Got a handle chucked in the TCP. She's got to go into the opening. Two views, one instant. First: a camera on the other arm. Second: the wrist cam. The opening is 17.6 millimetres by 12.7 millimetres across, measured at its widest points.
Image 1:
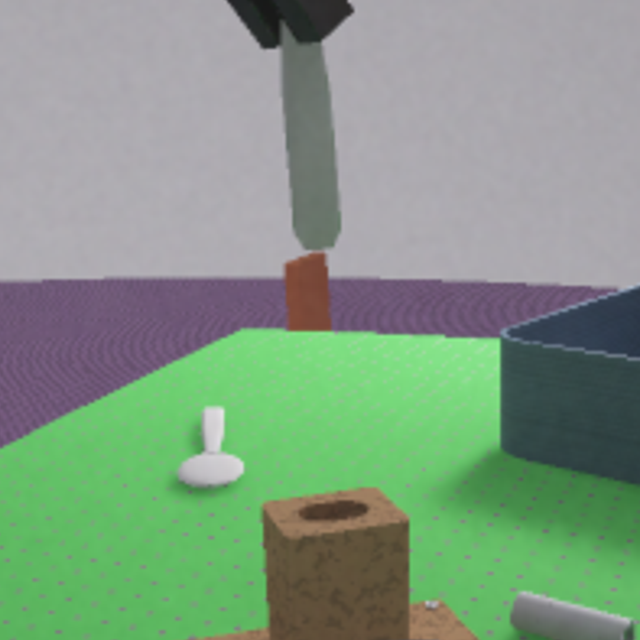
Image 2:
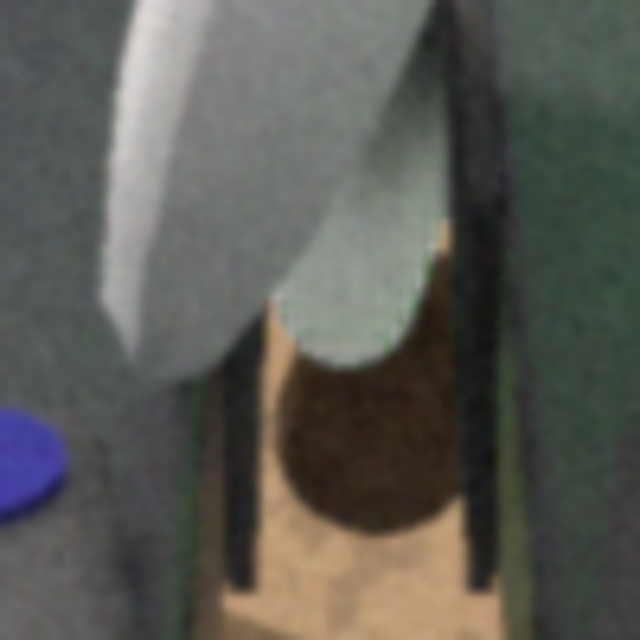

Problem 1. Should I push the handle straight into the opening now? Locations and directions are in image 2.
Yes. It's lined up and straight, so guide it straight in.

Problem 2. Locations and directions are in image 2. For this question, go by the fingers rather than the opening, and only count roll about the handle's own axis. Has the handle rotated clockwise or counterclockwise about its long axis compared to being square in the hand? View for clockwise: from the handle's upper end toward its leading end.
clockwise
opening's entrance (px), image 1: (333, 510)
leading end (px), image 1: (318, 248)
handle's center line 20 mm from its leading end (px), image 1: (312, 161)
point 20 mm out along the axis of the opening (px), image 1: (330, 431)
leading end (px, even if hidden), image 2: (364, 250)
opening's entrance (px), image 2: (392, 389)
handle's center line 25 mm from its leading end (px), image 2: (363, 179)
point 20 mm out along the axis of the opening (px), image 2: (394, 359)
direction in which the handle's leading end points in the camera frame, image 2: [0.01, 0.28, 0.96]
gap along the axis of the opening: 63.2 mm
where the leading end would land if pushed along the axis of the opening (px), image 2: (364, 370)
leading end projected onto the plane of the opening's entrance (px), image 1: (333, 508)
